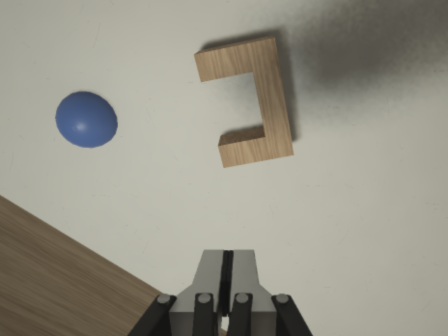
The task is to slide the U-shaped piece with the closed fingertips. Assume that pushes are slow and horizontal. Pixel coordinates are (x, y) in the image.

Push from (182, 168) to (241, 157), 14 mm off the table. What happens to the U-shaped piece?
It slides, and turns counterclockwise by about 20° (seen from above).
